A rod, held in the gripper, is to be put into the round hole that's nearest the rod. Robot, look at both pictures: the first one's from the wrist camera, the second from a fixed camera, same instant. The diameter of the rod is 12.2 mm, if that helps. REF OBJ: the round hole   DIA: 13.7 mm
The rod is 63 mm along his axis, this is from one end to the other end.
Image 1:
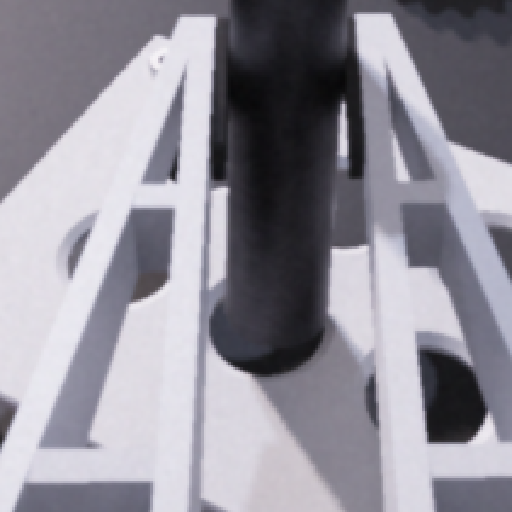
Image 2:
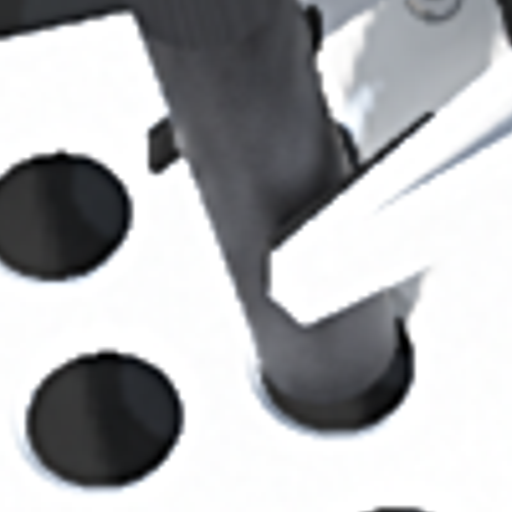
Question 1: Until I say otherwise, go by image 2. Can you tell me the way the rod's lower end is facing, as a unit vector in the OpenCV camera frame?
[0.10, 0.56, 0.82]

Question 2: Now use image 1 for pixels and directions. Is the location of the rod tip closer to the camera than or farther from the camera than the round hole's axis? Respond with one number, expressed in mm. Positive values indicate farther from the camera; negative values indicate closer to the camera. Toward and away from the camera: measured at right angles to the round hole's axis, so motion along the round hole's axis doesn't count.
0

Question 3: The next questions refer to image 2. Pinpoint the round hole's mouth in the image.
[338, 356]

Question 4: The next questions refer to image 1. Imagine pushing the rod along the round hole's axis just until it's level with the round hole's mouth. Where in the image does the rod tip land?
[277, 318]

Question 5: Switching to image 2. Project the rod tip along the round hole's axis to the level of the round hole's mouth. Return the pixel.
[326, 348]

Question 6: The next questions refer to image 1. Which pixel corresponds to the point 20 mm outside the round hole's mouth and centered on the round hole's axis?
[262, 203]

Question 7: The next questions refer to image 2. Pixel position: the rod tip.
[326, 337]

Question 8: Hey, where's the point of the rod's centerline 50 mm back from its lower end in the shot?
[233, 60]

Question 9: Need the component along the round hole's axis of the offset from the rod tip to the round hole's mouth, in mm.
2 mm

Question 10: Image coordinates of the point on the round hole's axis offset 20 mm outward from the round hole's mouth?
[336, 241]

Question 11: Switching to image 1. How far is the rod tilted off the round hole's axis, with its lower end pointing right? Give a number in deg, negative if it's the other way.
-3

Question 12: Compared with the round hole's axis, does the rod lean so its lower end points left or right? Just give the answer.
left

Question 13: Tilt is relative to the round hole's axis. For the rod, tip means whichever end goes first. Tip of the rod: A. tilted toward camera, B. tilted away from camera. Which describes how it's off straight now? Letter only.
A

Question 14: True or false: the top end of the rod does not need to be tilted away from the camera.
True

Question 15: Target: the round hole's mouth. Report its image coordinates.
[266, 320]

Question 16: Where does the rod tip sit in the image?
[276, 307]

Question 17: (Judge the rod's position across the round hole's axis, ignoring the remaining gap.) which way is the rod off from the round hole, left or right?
right

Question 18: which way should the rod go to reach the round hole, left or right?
left

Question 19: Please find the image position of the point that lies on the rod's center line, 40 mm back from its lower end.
[288, 18]
